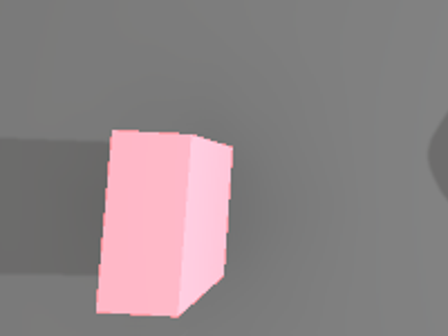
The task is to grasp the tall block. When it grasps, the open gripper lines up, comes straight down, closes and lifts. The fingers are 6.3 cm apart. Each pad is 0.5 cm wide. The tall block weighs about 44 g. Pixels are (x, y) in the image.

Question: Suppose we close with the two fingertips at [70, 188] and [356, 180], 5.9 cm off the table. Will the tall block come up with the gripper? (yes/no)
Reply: yes
